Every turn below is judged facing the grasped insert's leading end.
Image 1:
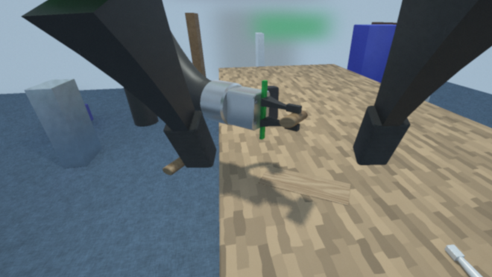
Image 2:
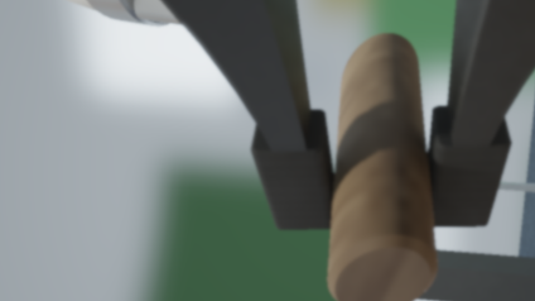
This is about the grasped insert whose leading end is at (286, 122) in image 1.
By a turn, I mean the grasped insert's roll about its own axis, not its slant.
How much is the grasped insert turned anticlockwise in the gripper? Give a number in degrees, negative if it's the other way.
13
